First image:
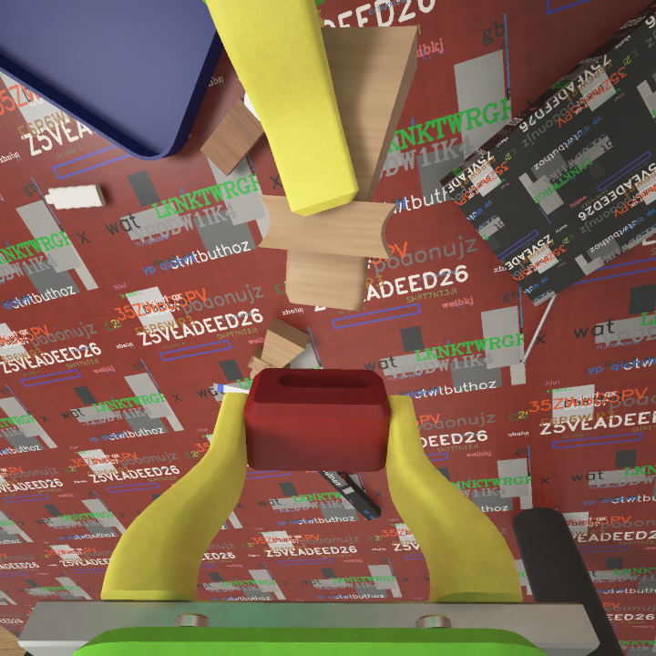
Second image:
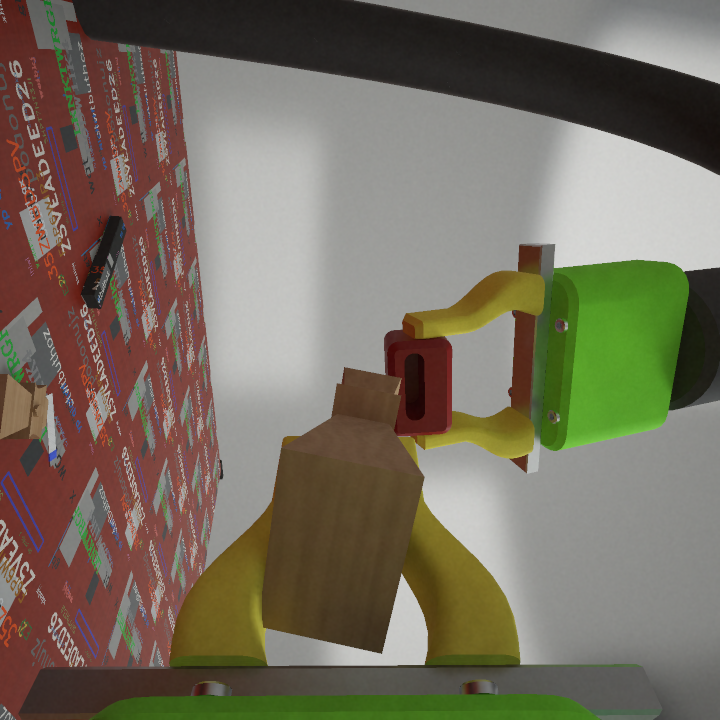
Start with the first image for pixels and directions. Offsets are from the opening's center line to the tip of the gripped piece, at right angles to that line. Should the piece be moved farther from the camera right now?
No
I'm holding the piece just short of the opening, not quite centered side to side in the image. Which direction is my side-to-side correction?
Rightward.
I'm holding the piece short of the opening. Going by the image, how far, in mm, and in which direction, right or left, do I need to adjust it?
1 mm, right
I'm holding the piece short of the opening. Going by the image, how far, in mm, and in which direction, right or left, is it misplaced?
1 mm, left
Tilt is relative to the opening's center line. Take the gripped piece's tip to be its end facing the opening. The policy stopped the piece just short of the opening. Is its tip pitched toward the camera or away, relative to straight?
Its tip is pitched toward the camera.
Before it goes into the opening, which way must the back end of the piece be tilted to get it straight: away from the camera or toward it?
The back end must be tilted 6.4° toward the camera.
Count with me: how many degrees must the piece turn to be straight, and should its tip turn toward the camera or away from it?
6.4 degrees, away from the camera.
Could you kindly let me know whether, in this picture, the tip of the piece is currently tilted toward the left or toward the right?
The tip is tilted toward the left.
